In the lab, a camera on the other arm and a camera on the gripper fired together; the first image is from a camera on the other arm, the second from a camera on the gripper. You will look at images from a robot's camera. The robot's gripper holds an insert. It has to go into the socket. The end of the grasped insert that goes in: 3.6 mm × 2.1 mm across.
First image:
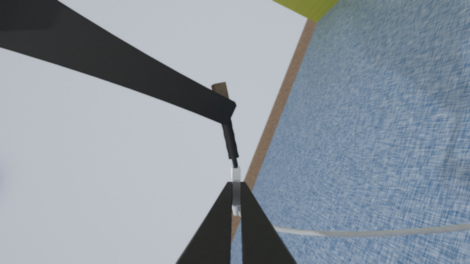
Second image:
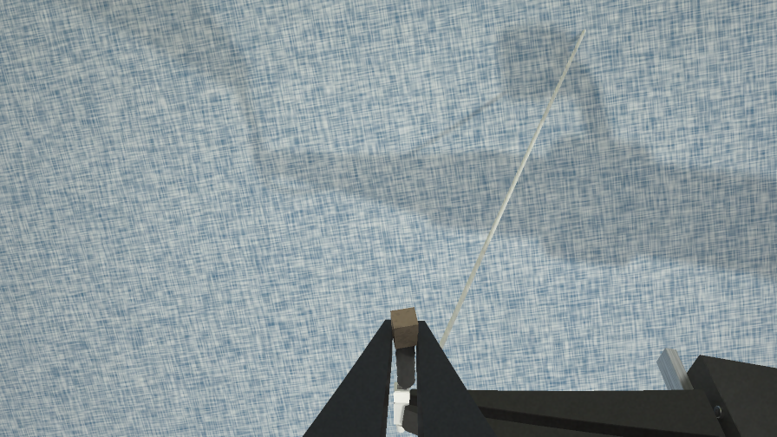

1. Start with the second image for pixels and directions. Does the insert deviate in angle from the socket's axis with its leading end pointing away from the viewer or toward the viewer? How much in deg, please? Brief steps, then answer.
Leading end at [406, 386]
50 mm back along its center line: [404, 319]
If it were straight, that would be at [409, 297]
The difference has a component of 20.3 px toward the viewer
At about 2.11 px/mm, that's 20.3 / 2.11 = 9.6 mm
Its back end leans asin(9.6 / 50) = 11° that way, so its leading end points away from the viewer
=> 11° away

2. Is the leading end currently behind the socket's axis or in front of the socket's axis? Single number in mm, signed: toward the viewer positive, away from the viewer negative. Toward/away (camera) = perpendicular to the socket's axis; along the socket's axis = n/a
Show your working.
The second image: leading end at [406, 386], socket at [402, 386]
The first image: leading end at [235, 167], socket at [235, 167]
Let g be the gap along the axis, d the offset away from the second image's camera, and s the offset to the right in the second image
s ≈ 1.8 mm
In the second image it looks 0.1 mm out along the axis: 0.59 g + 0.81 d - 0.01 s = 0.1
In the first image it looks -0.1 mm out along the axis: 0.97 g + 0.02 d - 0.23 s = -0.1
Solving: g = 0.3 mm, d = -0.1 mm
=> 0.1

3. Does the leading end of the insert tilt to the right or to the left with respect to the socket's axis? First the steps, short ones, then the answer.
Leading end at [406, 386]
50 mm back along its center line: [404, 319]
If it were straight, that would be at [409, 297]
The difference has a component of 4.3 px to the left
At about 2.94 px/mm, that's 4.3 / 2.94 = 1.5 mm
Its back end leans asin(1.5 / 50) = 2° that way, so its leading end points to the right
=> Right
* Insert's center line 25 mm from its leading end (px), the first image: [227, 127]
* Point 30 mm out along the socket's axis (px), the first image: [235, 118]
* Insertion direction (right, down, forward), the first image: [0.01, 0.99, 0.11]
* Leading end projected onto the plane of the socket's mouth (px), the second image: [406, 387]
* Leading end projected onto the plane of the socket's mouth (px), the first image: [235, 167]
